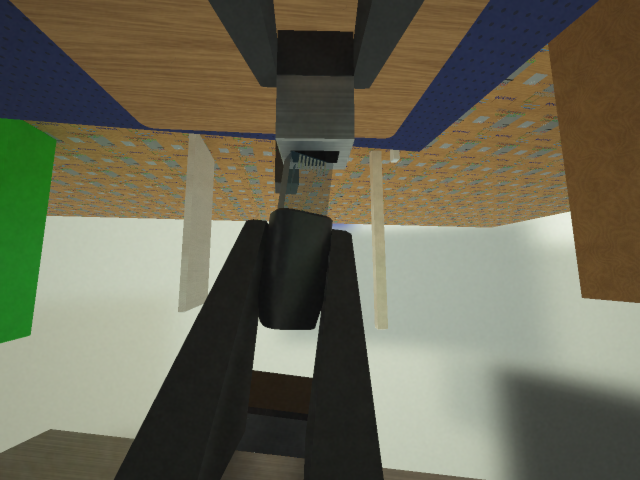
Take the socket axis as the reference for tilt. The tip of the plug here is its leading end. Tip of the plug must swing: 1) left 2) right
1
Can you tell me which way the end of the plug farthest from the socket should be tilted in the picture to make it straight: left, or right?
Right
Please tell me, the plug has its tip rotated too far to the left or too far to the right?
Too far to the right.
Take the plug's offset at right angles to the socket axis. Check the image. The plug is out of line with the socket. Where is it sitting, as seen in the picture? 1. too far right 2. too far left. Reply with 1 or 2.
2
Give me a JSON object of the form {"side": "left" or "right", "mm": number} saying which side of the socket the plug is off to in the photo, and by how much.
{"side": "left", "mm": 1.7}
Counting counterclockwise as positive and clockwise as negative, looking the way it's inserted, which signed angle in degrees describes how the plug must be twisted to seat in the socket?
23.0°
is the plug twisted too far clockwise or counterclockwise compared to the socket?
clockwise
